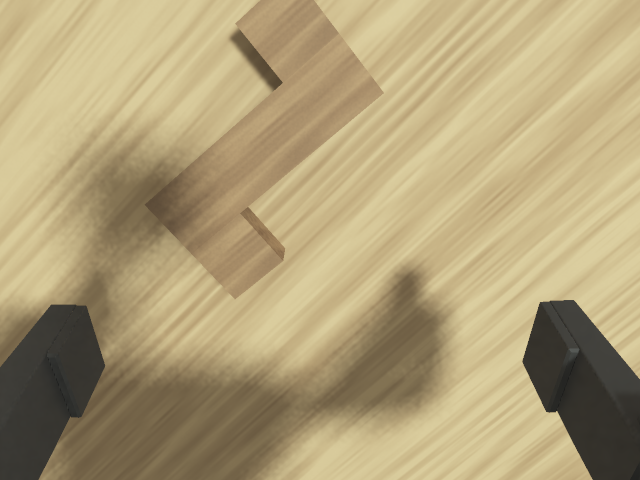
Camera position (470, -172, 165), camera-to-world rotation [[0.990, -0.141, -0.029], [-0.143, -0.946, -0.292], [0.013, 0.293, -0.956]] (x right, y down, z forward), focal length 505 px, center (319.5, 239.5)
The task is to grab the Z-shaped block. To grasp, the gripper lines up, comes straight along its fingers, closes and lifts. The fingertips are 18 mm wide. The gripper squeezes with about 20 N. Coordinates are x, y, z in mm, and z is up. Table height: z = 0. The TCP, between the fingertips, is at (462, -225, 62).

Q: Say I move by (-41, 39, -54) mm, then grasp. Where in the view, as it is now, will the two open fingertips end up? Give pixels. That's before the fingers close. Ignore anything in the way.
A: (4, 155) and (322, 153)

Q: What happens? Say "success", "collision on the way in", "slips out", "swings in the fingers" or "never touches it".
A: collision on the way in

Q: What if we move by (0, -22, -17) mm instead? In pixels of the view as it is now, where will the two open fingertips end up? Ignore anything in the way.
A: (145, 378) and (505, 375)
